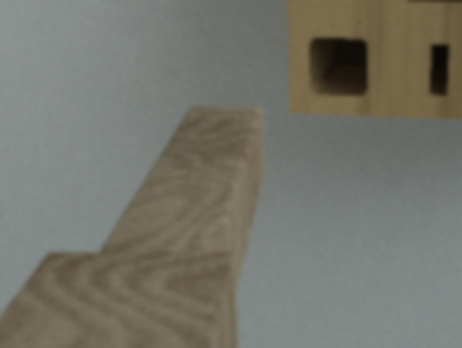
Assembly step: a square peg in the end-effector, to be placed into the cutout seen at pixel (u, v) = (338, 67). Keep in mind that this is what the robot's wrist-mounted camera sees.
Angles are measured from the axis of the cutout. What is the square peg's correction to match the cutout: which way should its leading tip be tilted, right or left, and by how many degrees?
Right, 8 degrees

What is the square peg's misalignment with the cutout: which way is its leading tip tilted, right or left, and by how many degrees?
Left, 8 degrees

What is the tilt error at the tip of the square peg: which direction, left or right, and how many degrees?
Left, 8°

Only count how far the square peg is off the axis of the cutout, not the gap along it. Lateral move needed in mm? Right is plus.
10 mm

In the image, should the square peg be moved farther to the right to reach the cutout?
Yes

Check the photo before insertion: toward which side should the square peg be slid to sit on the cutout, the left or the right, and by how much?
The right, 10 mm
